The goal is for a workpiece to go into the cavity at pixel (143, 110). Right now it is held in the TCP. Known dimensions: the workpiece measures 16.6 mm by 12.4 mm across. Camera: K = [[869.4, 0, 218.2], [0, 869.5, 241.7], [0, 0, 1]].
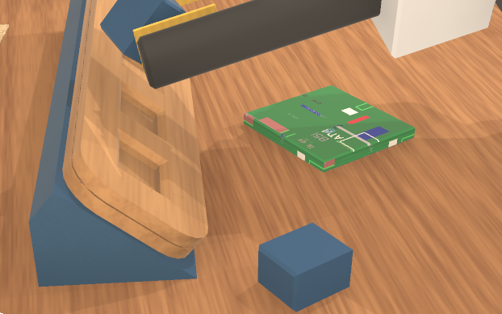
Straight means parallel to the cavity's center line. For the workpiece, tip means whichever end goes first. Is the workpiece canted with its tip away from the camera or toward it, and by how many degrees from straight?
Tip toward the camera, 8°

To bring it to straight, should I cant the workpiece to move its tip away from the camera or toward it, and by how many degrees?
Tip away from the camera, 8°

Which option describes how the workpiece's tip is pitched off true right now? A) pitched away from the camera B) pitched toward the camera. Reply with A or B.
B

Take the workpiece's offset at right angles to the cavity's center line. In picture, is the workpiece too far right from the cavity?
No

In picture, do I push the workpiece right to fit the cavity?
Yes

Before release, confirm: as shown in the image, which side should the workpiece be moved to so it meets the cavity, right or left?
Right

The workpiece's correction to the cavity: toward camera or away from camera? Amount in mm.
Away from camera, 5 mm.

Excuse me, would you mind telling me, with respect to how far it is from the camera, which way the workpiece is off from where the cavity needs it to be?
Too near the camera

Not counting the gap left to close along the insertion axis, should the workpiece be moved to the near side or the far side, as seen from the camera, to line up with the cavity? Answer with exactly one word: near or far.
far
